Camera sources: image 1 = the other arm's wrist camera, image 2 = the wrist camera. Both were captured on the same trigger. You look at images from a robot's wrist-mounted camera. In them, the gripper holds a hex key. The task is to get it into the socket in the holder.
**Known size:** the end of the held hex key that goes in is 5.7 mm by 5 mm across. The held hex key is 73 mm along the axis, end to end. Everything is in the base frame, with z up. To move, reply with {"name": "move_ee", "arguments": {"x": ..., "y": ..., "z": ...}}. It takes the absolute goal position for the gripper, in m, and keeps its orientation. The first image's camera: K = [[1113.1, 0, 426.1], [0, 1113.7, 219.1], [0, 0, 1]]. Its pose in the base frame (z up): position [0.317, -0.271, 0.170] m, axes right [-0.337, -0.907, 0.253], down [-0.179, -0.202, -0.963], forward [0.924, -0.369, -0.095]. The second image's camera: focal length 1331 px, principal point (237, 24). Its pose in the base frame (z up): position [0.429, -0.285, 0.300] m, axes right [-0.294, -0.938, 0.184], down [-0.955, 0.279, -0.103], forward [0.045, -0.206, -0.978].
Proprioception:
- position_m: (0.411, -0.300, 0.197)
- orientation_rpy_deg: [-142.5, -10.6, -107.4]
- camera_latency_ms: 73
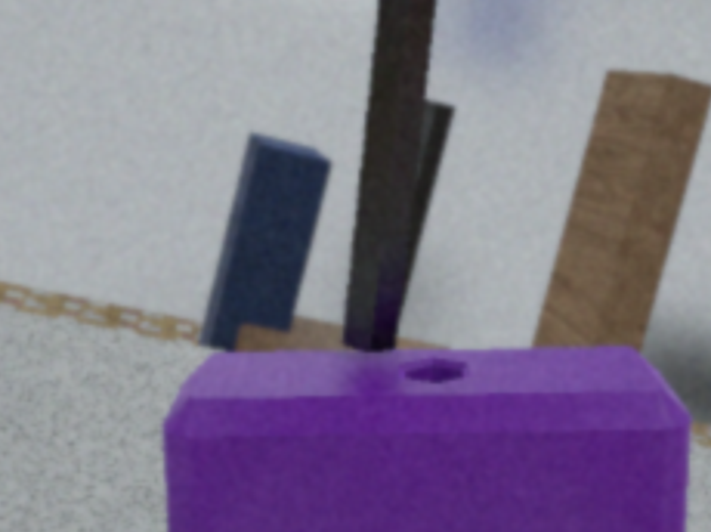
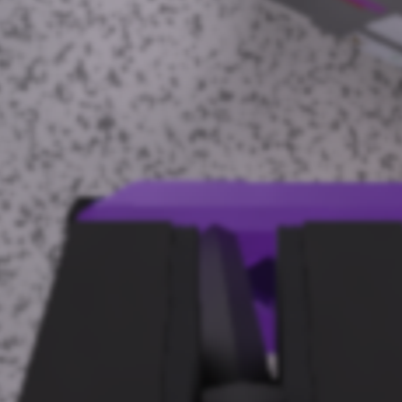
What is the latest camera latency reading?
73 ms
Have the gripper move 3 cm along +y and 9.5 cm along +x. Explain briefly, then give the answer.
Now at (0.411, -0.300, 0.197)
Move by (0.095, 0.030, 0.000)
x: 0.411 + 0.095 = 0.506
y: -0.300 + 0.030 = -0.270
z: 0.197 + 0.000 = 0.197
Final answer: {"name": "move_ee", "arguments": {"x": 0.506, "y": -0.270, "z": 0.197}}
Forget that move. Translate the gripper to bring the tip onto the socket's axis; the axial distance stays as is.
{"name": "move_ee", "arguments": {"x": 0.405, "y": -0.304, "z": 0.198}}
